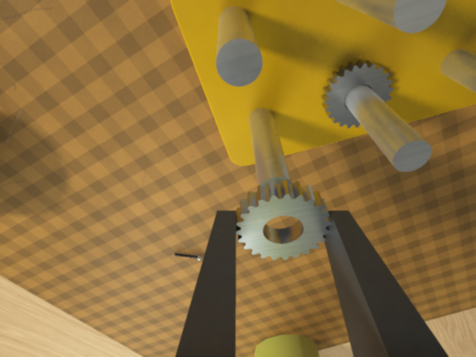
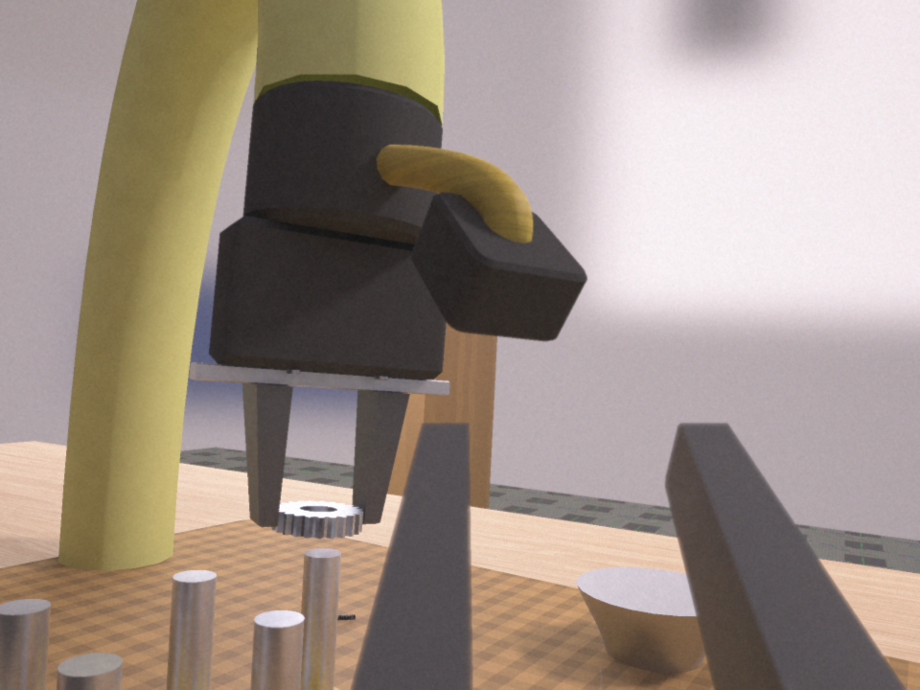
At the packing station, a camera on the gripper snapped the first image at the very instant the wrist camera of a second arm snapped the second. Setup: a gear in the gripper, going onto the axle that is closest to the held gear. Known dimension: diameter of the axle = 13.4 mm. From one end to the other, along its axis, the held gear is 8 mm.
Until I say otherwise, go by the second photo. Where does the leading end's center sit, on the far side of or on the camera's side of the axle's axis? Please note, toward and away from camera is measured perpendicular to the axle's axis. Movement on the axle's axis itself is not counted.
far side

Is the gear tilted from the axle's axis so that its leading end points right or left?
left

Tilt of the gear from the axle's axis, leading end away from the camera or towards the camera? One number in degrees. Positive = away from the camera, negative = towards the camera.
-1
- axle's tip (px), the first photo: (276, 190)
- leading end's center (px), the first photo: (280, 215)
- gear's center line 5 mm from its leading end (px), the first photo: (282, 225)
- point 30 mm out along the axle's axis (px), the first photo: (290, 253)
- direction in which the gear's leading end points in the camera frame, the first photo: [0.00, -0.61, 0.79]
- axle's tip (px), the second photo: (322, 553)
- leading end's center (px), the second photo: (316, 529)
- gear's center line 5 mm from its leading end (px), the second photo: (318, 515)
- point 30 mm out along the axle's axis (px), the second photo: (327, 471)
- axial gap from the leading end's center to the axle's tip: 7.7 mm
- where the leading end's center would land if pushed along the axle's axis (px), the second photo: (315, 549)
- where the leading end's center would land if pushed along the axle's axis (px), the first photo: (277, 201)
